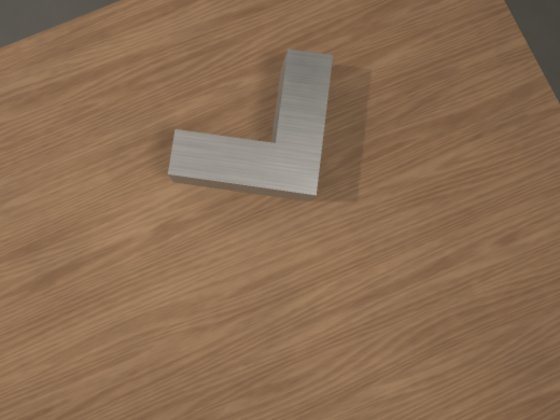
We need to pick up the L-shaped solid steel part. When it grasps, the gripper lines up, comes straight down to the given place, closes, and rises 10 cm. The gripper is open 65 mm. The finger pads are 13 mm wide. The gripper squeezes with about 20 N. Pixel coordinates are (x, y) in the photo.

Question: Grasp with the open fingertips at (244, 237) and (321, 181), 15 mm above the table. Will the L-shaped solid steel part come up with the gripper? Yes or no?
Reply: No
